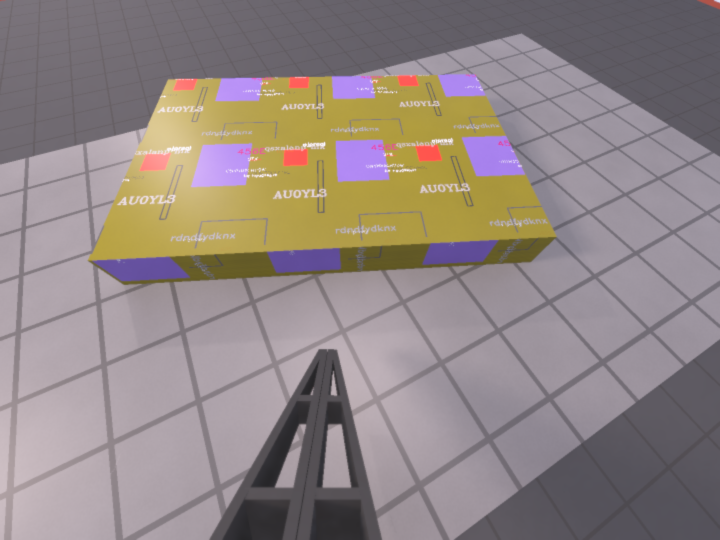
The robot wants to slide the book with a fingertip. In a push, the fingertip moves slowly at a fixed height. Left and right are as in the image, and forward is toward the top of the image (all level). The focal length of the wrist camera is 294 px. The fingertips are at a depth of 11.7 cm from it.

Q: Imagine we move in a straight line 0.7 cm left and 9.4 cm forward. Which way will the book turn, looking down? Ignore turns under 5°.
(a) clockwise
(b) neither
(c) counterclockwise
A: b

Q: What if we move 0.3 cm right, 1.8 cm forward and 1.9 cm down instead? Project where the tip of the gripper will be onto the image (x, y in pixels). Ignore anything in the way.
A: [338, 325]
